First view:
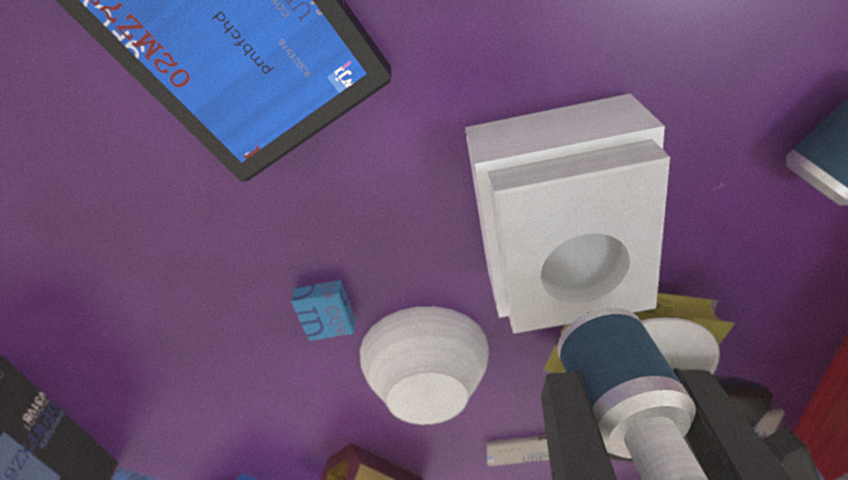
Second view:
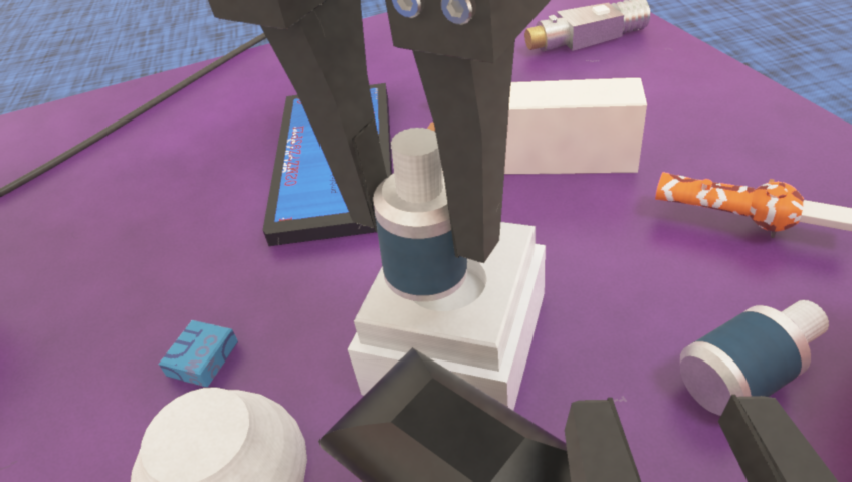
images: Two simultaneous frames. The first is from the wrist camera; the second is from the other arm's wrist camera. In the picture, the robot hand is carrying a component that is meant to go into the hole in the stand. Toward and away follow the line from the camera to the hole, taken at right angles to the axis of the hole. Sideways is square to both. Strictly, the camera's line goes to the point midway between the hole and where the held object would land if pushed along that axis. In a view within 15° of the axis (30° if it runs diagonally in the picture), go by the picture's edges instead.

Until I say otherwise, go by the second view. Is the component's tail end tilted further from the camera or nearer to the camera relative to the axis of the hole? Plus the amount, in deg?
nearer, 1°
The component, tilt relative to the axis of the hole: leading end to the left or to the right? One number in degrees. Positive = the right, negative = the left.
-3
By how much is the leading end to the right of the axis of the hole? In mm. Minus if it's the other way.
-5
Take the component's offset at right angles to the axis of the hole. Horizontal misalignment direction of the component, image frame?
left
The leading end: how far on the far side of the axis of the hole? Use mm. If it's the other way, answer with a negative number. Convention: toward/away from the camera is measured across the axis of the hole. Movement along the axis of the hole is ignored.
-9
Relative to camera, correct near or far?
Far
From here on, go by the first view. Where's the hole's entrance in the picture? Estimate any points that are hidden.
(585,270)
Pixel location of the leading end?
(596,334)
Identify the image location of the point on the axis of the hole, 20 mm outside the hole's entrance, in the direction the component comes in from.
(613,329)
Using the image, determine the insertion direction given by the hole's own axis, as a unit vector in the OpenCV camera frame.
[-0.06, -0.59, 0.81]
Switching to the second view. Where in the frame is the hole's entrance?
(445,280)
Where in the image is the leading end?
(425,276)
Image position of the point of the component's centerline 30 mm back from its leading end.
(418,177)
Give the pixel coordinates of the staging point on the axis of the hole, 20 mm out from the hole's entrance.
(438,223)
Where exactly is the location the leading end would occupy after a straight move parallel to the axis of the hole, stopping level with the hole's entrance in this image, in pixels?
(430,308)
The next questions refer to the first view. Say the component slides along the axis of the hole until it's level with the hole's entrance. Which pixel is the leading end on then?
(582,301)
